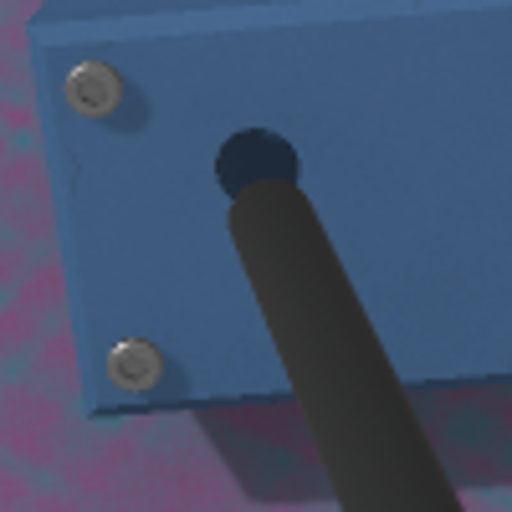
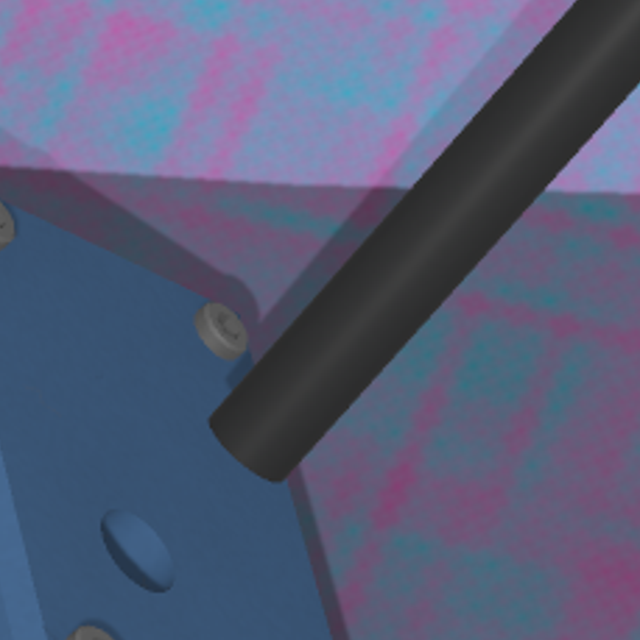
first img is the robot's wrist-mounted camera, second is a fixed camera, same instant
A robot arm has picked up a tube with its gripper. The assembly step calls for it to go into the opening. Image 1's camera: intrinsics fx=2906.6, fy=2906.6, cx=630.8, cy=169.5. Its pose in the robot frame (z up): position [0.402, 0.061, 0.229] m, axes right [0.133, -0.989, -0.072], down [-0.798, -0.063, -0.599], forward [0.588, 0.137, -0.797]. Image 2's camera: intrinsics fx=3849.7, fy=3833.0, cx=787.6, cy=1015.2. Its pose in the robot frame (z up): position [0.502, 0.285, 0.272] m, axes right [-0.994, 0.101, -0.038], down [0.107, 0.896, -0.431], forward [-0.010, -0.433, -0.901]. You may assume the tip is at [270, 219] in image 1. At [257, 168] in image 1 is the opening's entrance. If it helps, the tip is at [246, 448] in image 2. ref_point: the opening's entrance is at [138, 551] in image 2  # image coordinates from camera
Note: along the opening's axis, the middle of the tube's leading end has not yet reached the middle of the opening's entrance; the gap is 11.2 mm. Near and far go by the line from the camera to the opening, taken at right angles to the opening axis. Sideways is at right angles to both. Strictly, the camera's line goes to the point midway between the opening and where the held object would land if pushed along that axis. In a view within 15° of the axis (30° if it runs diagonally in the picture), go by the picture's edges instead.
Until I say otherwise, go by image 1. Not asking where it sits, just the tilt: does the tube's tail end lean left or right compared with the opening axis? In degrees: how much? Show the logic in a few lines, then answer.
Tip at [270, 219]
50 mm back along its center line: [375, 450]
If it were straight, that would be at [180, 459]
The difference has a component of 178.1 px right
At about 15.26 px/mm, that's 178.1 / 15.26 = 11.7 mm
Its tail end leans asin(11.7 / 50) = 14° that way, so its tip points left
=> Right, 14 degrees

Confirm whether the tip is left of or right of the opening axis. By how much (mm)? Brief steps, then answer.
Tip at [270, 219], opening at [257, 168]
Gap along the axis ≈ 11.2 mm
Pushed straight in, it lands at [286, 178]
Its miss has a component of 30.1 px right
Scale that way ≈ 11.77 px/mm
Offset = 30.1 / 11.77 = 2.6 mm
=> Right, 2.6 mm
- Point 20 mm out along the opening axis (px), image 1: [226, 244]
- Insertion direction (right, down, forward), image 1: [0.00, -0.30, 0.95]
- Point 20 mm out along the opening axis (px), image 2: [328, 404]
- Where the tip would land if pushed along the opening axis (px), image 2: [141, 529]
